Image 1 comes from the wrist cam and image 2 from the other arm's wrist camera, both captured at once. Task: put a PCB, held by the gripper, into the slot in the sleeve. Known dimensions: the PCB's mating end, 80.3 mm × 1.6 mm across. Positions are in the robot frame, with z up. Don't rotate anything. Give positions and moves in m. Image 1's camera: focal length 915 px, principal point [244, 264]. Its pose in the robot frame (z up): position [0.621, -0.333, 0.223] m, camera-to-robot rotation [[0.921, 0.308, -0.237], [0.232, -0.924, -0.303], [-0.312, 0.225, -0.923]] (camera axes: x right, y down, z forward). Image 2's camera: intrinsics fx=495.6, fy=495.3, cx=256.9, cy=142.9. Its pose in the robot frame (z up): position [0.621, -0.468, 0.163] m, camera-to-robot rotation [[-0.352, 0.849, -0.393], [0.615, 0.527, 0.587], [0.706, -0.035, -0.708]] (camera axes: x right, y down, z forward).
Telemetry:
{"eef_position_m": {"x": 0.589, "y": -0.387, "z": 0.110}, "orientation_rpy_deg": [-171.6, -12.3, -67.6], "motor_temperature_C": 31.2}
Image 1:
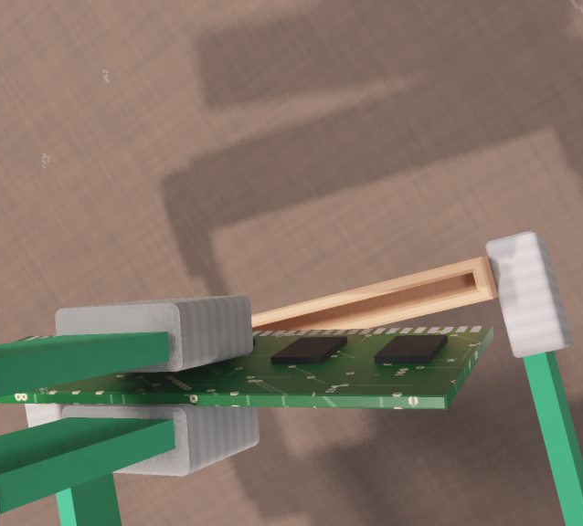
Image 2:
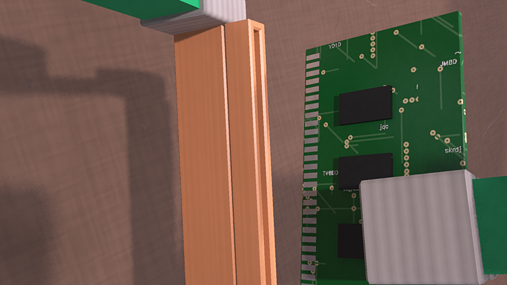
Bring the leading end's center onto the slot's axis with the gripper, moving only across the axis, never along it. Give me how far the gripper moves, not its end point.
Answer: {"x": -0.003, "y": -0.002, "z": 0.000}
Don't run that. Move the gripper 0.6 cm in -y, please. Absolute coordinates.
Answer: {"x": 0.589, "y": -0.393, "z": 0.110}
